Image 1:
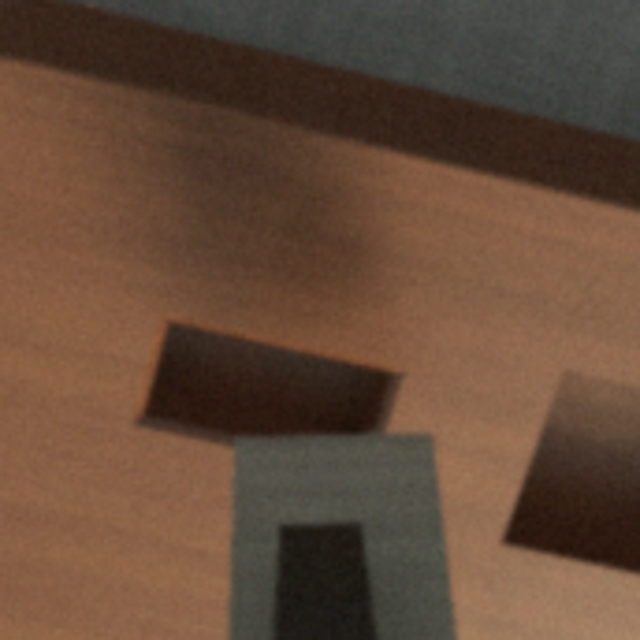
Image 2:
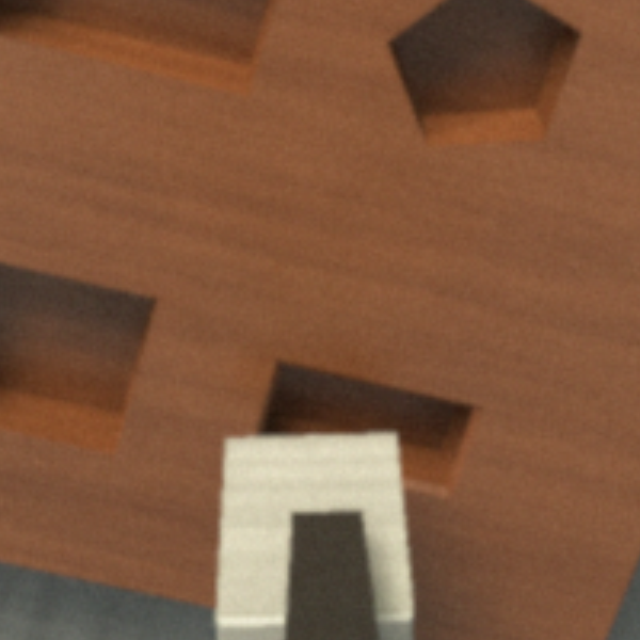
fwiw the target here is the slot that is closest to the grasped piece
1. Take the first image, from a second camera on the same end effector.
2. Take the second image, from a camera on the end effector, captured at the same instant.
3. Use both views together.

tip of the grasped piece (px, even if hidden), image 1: [334, 464]
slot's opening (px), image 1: [267, 398]
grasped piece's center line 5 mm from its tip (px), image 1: [335, 494]
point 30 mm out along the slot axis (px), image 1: [266, 586]
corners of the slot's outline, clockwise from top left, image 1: [168, 324], [394, 376], [363, 469], [142, 419]
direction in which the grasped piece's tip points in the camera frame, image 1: [0.00, -0.42, 0.91]
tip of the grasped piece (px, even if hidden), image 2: [311, 460]
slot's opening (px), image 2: [365, 430]
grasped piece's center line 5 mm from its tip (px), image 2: [312, 486]
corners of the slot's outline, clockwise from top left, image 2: [282, 367], [474, 412], [446, 491], [258, 448]
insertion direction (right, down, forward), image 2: [0.00, -0.42, 0.91]
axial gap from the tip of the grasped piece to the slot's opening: 8.8 mm
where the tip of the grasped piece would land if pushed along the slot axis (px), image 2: [310, 417]
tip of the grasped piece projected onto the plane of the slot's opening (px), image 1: [332, 413]
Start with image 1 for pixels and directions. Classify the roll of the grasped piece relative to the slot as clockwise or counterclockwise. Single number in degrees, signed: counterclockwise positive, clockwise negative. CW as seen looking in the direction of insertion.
16.6
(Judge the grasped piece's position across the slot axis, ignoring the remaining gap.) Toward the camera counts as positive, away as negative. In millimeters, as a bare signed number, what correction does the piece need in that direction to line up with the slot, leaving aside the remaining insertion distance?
1.8
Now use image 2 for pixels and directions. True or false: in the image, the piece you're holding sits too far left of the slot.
True
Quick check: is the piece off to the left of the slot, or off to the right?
It's off to the left.
